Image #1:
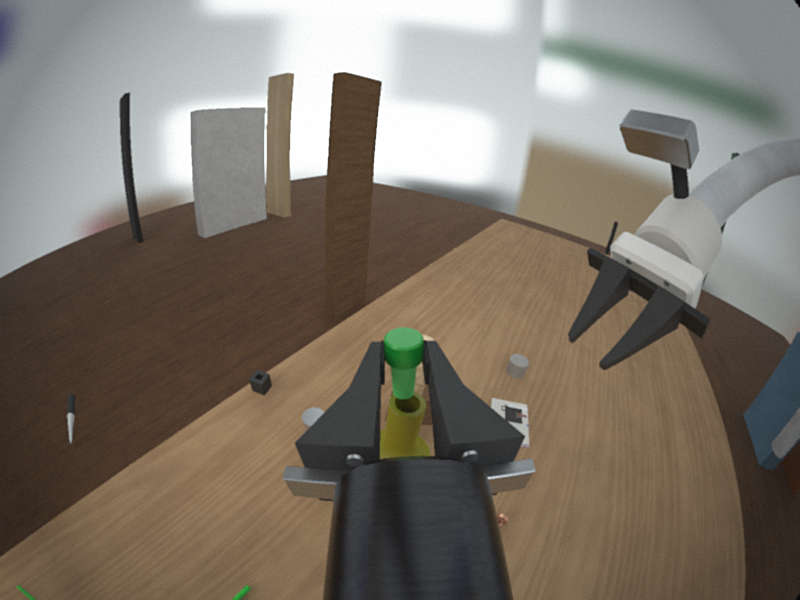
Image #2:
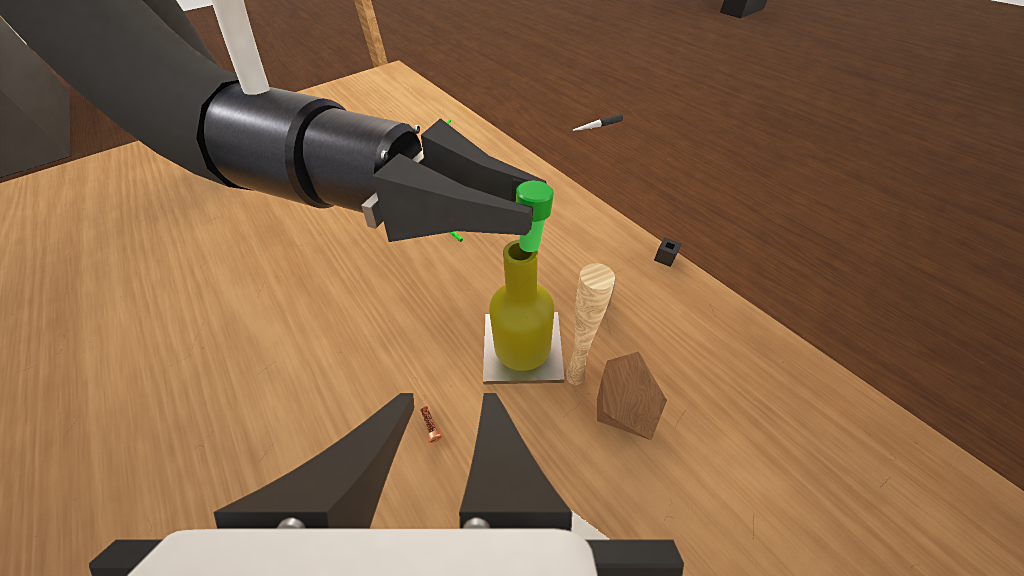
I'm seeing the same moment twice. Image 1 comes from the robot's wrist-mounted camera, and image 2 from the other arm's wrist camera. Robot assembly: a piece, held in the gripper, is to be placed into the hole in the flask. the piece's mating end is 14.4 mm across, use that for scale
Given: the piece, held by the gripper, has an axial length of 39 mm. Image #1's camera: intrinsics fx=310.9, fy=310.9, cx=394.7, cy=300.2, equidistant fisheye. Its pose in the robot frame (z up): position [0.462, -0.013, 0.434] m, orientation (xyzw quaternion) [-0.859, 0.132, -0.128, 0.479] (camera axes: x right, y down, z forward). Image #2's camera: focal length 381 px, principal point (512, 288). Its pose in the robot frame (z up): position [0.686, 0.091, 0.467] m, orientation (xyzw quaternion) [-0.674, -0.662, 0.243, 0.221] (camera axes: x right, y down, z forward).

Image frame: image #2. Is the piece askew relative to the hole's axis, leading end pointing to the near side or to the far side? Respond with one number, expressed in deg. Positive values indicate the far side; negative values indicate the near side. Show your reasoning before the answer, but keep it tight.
If it were straight, the piece would be seen about 45° from end-on
It's seen about 50° from end-on
Its top leans 50 - 45 = 5° to the far side, so its leading end points to the near side
So: -5

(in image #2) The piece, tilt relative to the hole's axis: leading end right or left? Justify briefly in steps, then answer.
Leading end at (529, 245)
30 mm back along its center line: (533, 203)
If it were straight, that would be at (529, 206)
The difference has a component of 4.3 px right
At about 1.82 px/mm, that's 4.3 / 1.82 = 2.4 mm
Its top leans asin(2.4 / 30) = 5° that way, so its leading end points left
So: Left

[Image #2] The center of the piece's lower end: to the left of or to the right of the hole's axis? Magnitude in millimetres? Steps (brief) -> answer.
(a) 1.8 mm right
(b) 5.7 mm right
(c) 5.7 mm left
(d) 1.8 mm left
Leading end at (529, 245), hole at (520, 251)
Gap along the axis ≈ 4.2 mm
Pushed straight in, it lands at (529, 250)
Its miss has a component of 9.2 px right
Scale that way ≈ 1.62 px/mm
Offset = 9.2 / 1.62 = 5.7 mm
So: b

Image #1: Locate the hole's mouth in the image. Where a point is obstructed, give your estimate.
(407, 403)

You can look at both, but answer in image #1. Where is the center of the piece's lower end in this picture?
(403, 391)

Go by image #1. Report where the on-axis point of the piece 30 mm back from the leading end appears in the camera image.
(403, 350)

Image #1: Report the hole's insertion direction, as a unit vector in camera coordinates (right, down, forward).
[-0.09, 0.86, 0.51]

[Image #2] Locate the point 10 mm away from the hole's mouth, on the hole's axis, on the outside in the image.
(520, 239)

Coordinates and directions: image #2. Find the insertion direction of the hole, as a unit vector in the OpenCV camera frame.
[0.03, 0.62, 0.78]

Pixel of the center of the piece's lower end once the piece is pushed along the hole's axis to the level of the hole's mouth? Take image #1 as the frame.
(402, 396)

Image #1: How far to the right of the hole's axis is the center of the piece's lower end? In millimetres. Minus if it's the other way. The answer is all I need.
-3.6

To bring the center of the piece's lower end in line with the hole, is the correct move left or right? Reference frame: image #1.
Right

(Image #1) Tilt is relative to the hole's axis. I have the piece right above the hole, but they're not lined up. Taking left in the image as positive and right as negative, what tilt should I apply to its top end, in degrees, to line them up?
-6°
